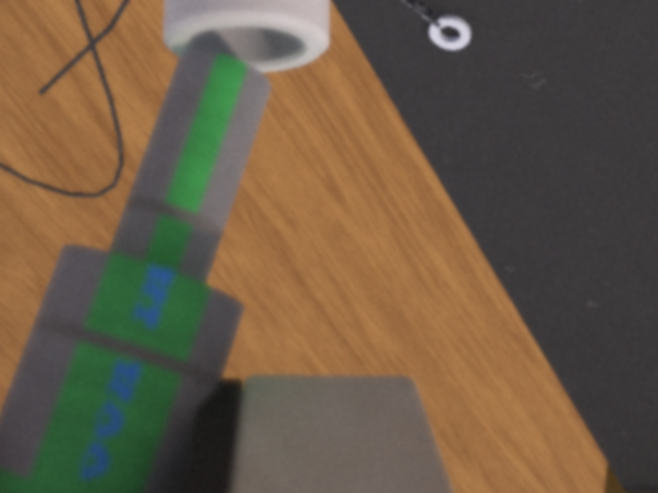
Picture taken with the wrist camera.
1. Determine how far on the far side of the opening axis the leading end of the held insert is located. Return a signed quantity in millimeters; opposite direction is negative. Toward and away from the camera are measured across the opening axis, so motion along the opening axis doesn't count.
+1.5
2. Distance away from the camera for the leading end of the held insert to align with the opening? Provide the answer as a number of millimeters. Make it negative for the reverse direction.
-1.5
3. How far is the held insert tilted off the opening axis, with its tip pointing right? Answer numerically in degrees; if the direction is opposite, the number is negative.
+17
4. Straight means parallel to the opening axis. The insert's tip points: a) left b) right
b
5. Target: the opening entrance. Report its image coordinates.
(246, 47)
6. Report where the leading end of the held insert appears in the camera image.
(226, 70)
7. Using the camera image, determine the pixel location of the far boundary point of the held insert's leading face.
(226, 85)
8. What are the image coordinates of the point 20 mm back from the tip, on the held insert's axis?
(113, 391)
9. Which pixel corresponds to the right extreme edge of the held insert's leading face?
(272, 85)
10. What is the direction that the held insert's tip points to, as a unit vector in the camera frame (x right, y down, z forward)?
[0.30, -0.90, 0.31]
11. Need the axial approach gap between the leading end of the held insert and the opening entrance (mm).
1.0 mm
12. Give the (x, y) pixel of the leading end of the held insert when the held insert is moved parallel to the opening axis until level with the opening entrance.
(226, 55)
